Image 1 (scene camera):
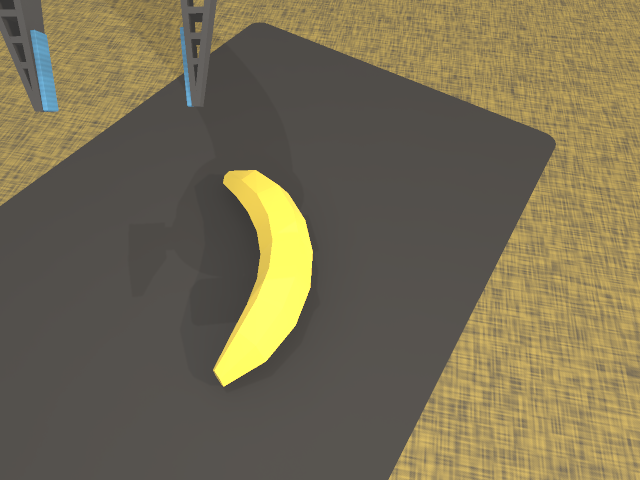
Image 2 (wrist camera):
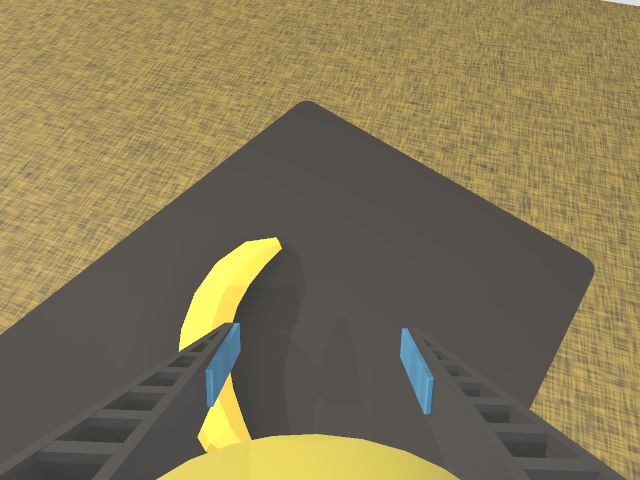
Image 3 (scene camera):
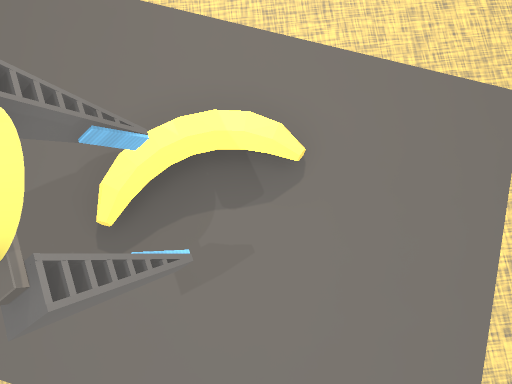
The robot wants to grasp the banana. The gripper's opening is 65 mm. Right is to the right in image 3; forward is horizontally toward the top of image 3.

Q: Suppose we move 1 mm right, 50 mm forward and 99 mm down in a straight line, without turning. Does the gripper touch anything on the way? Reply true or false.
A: true
